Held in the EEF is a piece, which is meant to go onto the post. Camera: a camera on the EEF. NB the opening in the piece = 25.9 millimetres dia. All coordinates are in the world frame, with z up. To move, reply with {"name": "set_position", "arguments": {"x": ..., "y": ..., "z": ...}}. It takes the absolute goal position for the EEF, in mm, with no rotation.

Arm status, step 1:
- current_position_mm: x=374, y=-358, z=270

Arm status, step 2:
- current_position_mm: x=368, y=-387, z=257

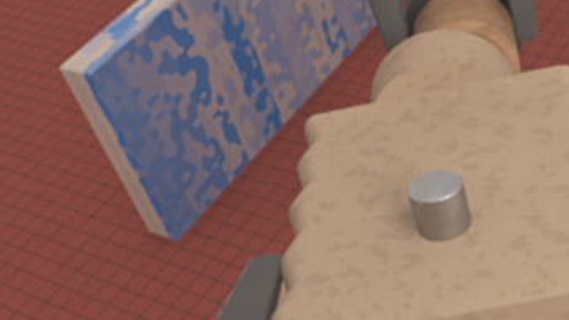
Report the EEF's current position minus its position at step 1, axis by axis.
x=-6, y=-29, z=-13
